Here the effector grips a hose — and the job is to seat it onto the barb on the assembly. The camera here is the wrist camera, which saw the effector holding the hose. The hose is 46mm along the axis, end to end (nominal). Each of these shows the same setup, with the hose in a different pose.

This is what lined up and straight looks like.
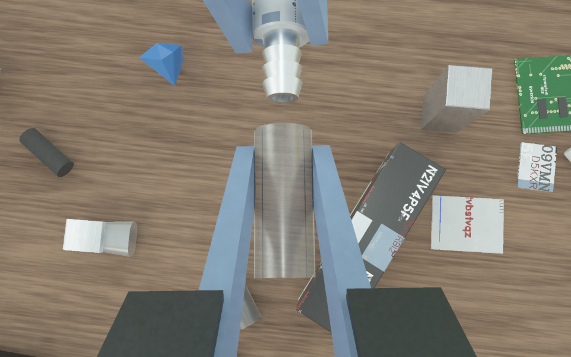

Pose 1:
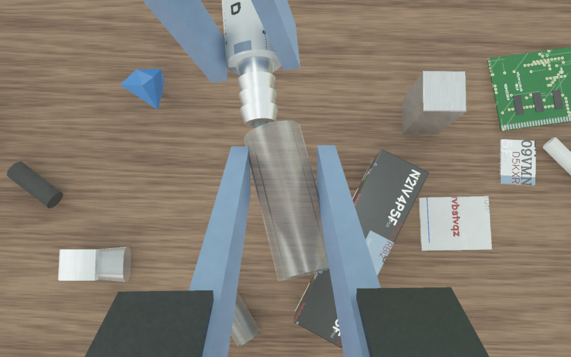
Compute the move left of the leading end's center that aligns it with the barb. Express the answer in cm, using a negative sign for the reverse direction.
0.35

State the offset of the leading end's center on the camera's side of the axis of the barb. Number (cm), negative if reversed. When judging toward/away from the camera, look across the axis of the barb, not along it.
0.63

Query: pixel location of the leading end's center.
(271, 131)

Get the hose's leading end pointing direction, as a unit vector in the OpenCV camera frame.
[-0.24, -0.94, 0.23]

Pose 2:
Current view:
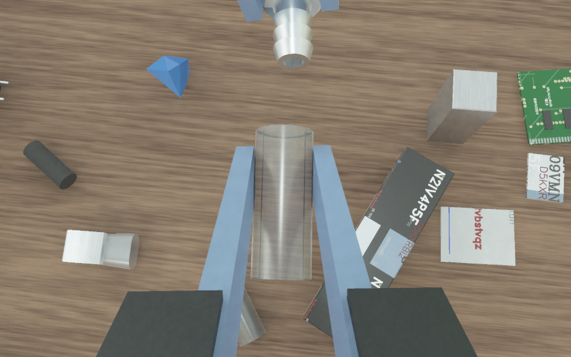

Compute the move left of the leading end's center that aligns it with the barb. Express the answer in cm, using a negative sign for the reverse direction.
-0.32

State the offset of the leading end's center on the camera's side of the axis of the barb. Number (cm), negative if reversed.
-0.52

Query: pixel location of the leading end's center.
(284, 131)

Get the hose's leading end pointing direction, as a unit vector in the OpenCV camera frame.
[0.02, -0.99, 0.16]
